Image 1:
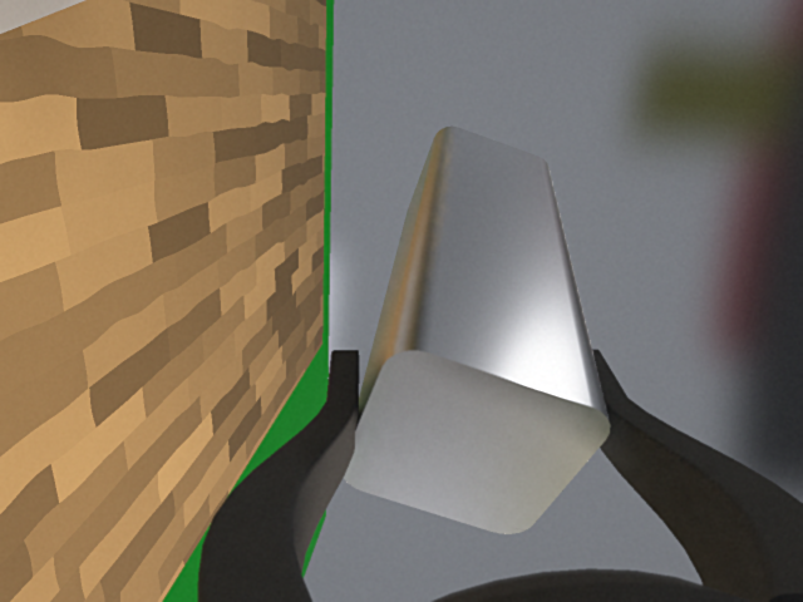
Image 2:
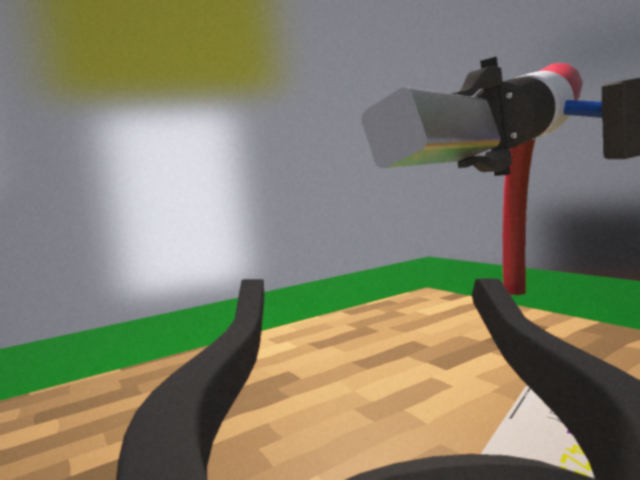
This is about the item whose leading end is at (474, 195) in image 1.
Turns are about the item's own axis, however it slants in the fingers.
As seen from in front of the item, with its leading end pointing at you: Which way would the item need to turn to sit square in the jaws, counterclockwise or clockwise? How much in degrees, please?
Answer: clockwise, 16°

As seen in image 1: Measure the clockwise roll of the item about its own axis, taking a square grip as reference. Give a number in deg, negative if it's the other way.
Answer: 16
